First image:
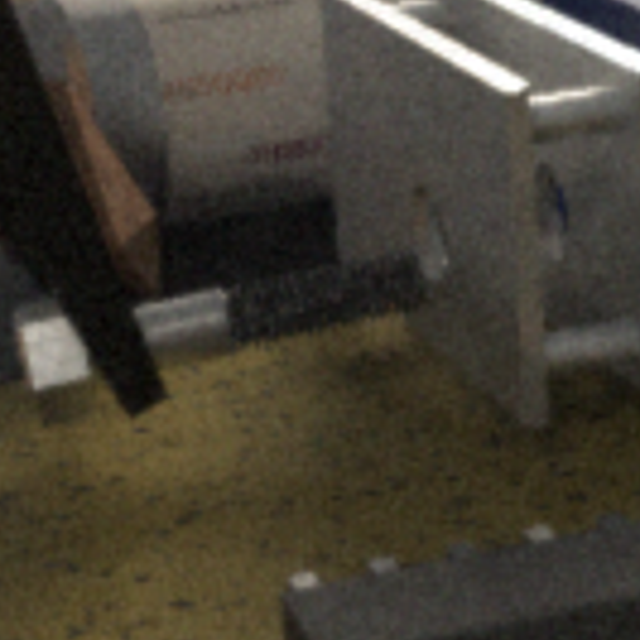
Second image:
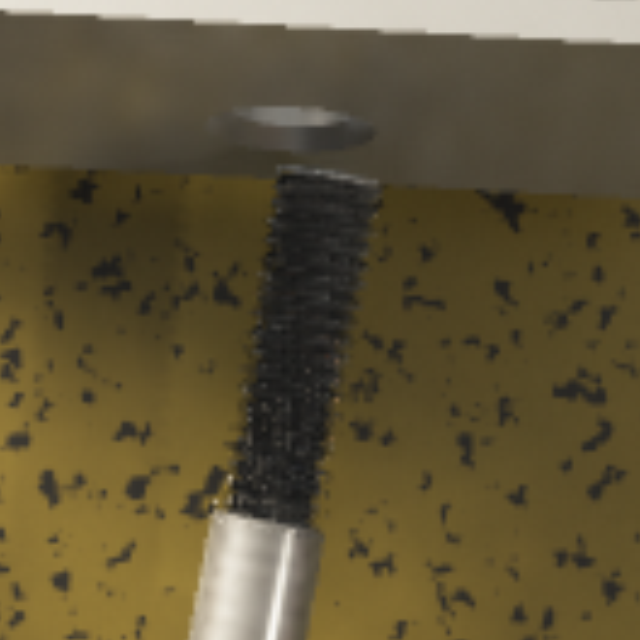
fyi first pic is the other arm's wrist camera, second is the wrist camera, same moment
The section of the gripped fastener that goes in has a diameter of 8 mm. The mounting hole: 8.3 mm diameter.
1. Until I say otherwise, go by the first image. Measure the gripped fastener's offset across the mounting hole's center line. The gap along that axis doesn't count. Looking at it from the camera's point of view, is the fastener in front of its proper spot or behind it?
front
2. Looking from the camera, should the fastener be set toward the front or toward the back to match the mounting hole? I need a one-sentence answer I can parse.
It should be set toward the back.
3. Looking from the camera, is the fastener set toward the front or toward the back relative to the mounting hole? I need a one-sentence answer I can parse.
It is set toward the front.
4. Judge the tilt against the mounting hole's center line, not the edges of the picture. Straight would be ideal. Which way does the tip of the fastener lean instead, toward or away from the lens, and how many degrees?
Toward the lens, 9°
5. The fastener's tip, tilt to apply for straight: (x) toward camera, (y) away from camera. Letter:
y
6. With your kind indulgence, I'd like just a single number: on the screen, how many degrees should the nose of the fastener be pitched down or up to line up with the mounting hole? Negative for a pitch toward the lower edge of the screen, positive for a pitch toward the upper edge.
-3°
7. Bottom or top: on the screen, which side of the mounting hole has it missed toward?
bottom
